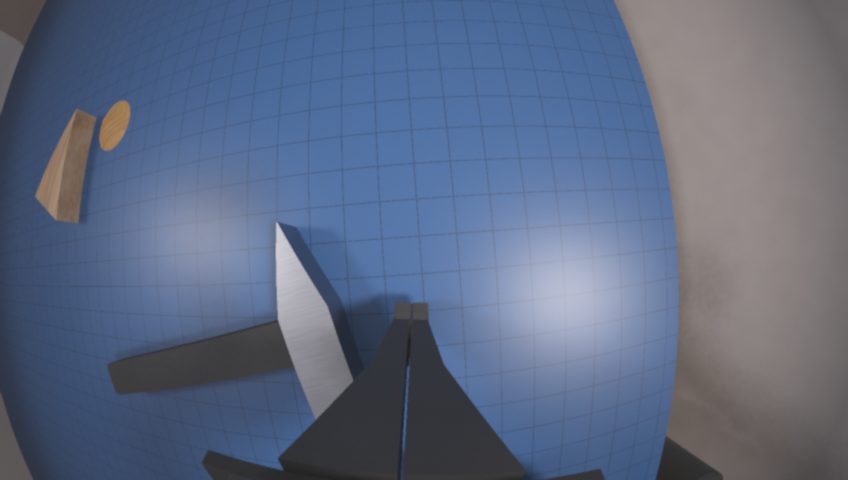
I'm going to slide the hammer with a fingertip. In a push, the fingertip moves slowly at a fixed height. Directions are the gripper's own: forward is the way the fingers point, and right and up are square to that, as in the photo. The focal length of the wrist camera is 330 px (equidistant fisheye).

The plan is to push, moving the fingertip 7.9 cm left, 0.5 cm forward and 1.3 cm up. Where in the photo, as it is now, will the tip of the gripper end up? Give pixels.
[266, 279]

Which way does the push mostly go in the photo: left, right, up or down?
left

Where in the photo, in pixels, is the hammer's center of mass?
[305, 343]

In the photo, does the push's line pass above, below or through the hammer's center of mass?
Above it

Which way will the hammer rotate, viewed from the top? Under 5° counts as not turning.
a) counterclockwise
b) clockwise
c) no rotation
a
